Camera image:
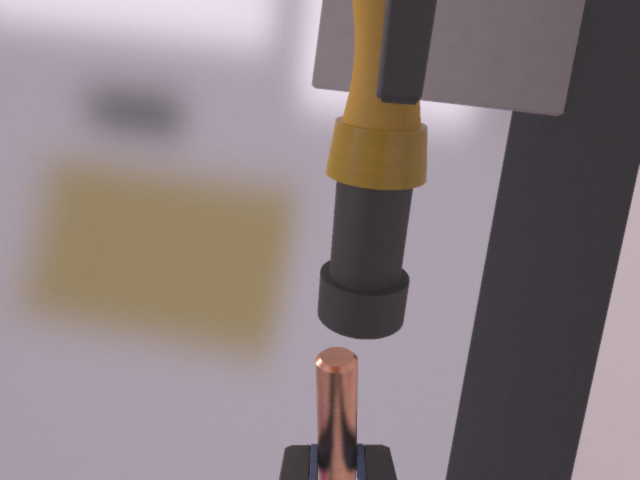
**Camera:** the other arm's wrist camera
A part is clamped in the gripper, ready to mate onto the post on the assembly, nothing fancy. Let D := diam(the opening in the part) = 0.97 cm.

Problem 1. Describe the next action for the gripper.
Swing the part's tail end 5° left, pivoting on its leading end. Move the part 5.1 mm left. Then push it straight on.
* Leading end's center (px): (360, 315)
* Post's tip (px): (336, 356)
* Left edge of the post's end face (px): (320, 356)
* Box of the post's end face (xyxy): [320, 346, 353, 366]
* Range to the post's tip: 11.7 cm
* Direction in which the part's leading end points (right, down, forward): [-0.06, 0.92, 0.39]
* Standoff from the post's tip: 10.5 mm
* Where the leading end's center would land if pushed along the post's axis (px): (359, 356)
